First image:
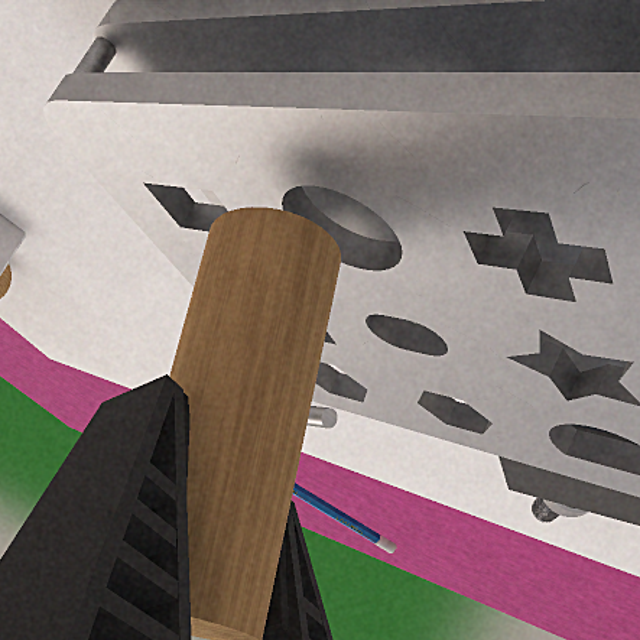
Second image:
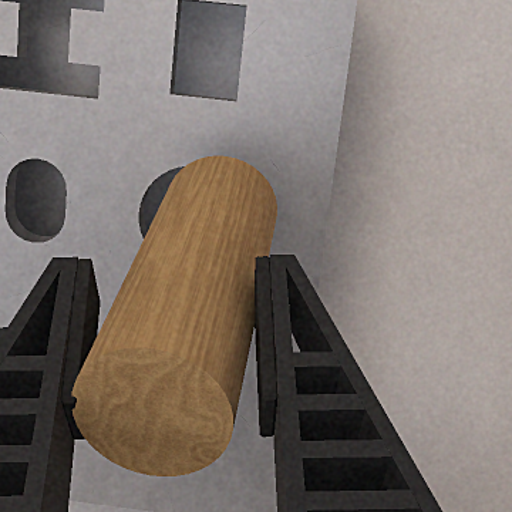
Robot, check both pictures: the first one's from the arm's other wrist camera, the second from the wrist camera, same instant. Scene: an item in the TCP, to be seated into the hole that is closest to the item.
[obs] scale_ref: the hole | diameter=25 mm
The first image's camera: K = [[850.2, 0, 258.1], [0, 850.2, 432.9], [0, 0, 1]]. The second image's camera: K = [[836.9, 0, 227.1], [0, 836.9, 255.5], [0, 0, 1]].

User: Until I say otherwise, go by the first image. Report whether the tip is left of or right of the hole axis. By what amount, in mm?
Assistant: 9.0 mm left

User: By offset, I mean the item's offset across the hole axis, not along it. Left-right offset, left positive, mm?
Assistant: 9.0 mm

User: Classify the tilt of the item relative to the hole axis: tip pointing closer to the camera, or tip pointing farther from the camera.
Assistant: Farther

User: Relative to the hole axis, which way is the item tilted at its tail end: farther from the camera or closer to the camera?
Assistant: Closer

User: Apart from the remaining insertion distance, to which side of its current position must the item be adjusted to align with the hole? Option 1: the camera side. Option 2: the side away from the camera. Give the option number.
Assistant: 2

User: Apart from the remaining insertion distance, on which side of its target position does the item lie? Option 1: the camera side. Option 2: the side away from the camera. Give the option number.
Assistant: 1

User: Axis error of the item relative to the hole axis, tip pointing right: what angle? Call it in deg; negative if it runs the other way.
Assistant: -14

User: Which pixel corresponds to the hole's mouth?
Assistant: (341,230)

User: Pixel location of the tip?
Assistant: (274,248)

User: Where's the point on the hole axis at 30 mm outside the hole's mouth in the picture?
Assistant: (267,364)

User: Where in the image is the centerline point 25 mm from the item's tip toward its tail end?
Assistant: (245,371)

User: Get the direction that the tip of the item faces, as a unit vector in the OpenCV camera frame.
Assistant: [0.21, -0.92, 0.34]

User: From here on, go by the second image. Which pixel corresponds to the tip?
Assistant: (221,207)

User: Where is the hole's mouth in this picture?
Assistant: (191,219)

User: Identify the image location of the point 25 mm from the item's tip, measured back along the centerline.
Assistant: (202,265)

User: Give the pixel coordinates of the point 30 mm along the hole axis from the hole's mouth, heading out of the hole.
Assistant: (175,249)

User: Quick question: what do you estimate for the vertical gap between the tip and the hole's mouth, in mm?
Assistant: 10.6

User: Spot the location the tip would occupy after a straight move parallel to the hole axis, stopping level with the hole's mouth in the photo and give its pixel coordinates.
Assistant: (225,199)

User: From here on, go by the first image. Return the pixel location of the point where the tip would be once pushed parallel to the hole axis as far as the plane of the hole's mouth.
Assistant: (301,202)

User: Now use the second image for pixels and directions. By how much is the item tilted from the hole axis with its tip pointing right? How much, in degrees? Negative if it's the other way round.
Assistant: 4
